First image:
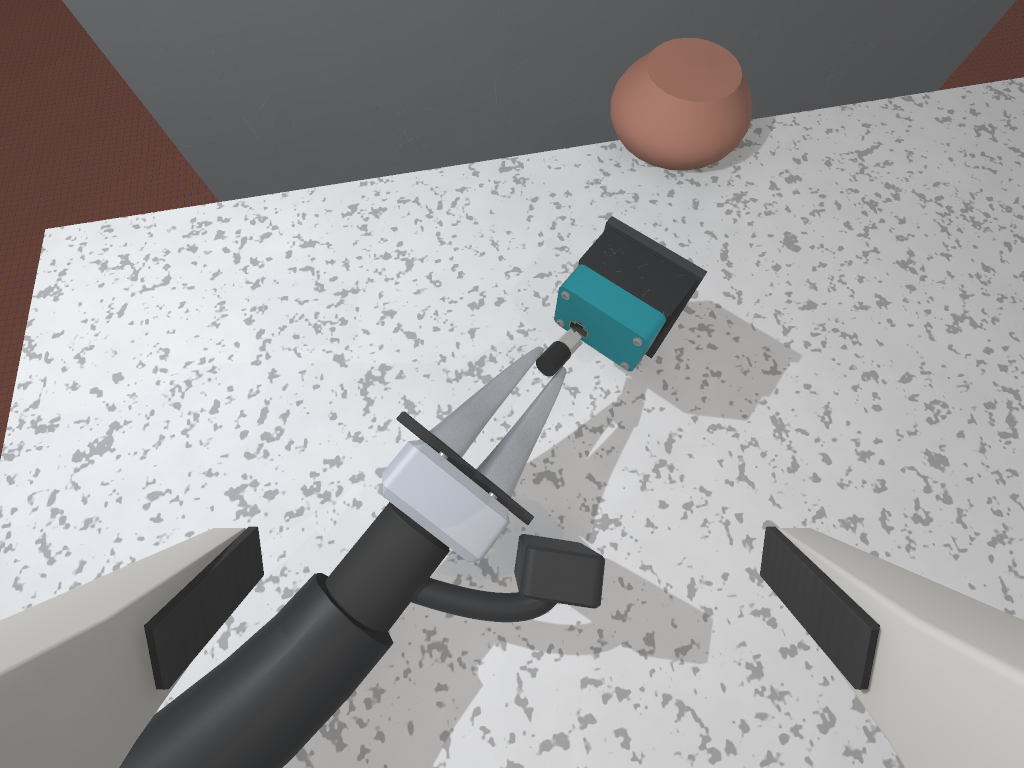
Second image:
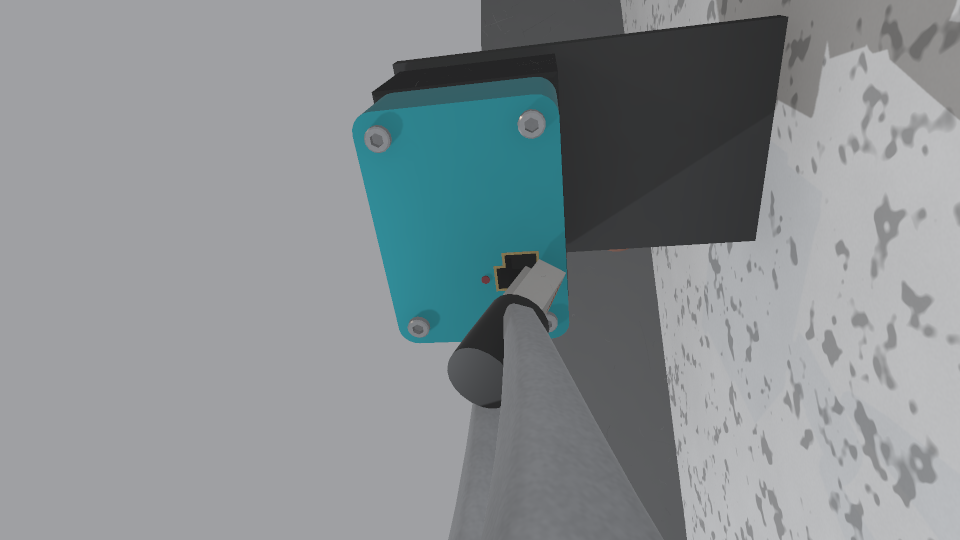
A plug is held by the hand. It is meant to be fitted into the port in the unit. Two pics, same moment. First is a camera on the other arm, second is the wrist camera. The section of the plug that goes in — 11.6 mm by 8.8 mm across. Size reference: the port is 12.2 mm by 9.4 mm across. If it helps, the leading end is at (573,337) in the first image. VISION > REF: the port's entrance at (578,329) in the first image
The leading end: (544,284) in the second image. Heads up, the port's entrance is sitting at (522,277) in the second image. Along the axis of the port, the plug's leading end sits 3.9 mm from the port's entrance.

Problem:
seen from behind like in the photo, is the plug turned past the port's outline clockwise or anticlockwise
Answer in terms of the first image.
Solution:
clockwise
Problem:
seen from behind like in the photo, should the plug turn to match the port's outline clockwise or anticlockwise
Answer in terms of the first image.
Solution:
anticlockwise
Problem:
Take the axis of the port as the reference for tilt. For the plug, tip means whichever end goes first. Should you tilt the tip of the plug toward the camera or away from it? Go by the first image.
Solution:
toward
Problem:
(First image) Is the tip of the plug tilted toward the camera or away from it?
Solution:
away
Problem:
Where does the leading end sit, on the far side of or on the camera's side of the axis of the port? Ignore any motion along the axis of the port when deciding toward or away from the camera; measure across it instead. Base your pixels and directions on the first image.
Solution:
Far side
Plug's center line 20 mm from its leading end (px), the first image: (557,354)
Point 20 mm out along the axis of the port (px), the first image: (559,352)
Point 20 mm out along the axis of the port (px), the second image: (519,328)
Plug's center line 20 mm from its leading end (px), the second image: (509,335)
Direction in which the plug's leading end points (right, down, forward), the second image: [0.44, -0.48, 0.76]
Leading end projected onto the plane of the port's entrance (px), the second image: (544,276)
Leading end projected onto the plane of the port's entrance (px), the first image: (577,333)
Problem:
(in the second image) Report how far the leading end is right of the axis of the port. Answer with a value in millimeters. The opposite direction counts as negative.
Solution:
5.0
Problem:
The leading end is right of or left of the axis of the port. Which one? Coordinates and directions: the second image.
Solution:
Right
